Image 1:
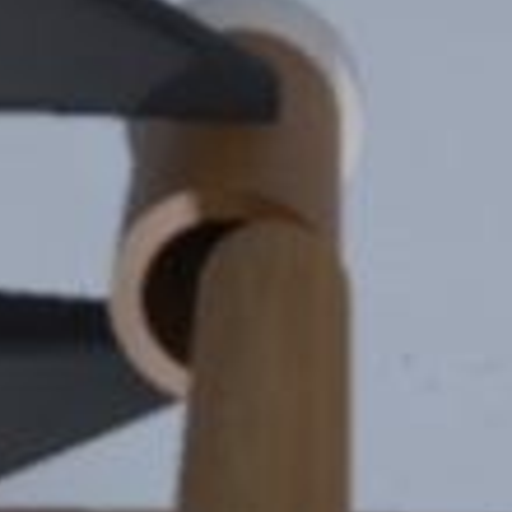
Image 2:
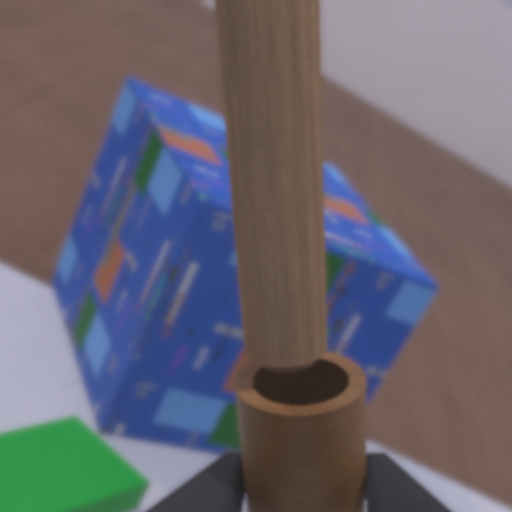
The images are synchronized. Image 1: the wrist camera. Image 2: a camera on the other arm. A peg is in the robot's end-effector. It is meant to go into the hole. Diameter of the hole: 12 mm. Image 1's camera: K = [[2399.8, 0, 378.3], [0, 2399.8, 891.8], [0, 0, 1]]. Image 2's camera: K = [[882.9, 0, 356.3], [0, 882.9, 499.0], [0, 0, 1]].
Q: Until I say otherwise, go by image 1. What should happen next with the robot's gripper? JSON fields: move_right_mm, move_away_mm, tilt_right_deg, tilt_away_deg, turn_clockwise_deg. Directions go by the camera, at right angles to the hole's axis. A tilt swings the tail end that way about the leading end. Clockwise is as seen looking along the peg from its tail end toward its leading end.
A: {"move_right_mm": -3.3, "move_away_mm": 2.0, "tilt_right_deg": 0, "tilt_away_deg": 0, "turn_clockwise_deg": 0}
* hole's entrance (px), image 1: (226, 300)
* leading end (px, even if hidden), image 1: (275, 284)
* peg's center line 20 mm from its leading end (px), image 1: (268, 415)
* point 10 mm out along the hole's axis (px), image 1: (220, 363)
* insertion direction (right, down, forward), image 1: [-0.01, -0.61, 0.80]
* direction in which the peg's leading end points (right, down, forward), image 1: [-0.01, -0.61, 0.80]
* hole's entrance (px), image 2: (301, 380)
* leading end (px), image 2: (286, 359)
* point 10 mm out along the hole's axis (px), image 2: (297, 304)
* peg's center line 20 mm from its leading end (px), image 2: (277, 199)
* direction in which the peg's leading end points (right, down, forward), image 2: [0.00, 0.79, 0.61]
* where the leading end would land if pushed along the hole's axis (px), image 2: (287, 366)
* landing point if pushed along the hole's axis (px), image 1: (276, 278)
